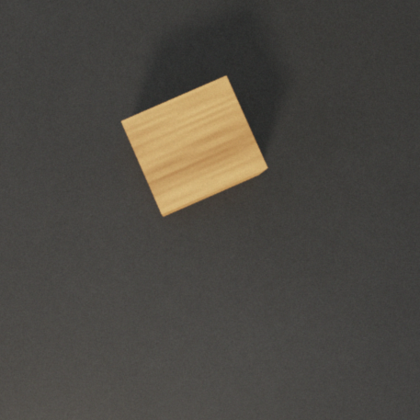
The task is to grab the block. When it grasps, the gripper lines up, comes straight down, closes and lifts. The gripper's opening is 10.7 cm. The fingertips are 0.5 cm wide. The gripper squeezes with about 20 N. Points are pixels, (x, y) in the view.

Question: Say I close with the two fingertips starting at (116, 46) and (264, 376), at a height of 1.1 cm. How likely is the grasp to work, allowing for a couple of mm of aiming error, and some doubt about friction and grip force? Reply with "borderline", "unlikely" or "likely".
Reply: likely
